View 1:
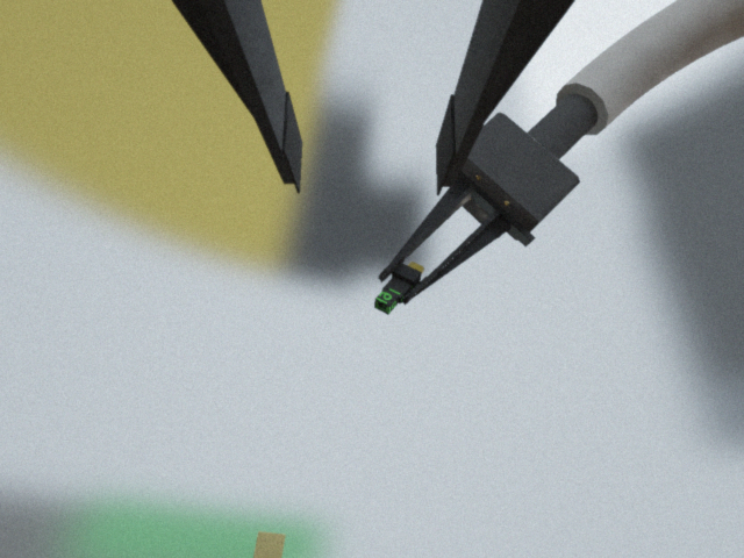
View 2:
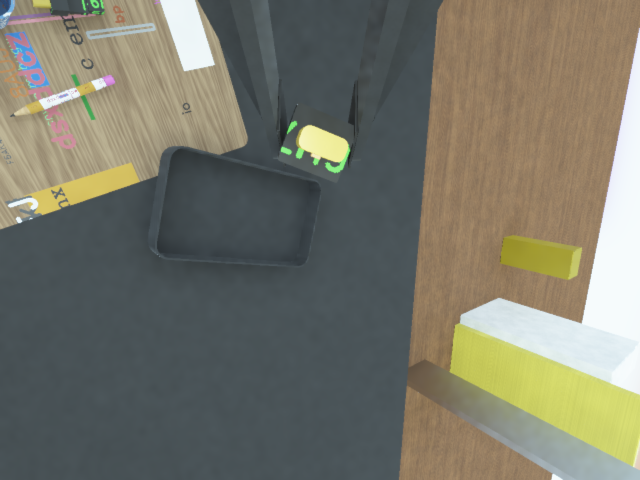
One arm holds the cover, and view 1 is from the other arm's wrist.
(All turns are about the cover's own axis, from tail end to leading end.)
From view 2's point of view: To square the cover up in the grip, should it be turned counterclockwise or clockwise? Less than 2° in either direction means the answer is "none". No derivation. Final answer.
Counterclockwise
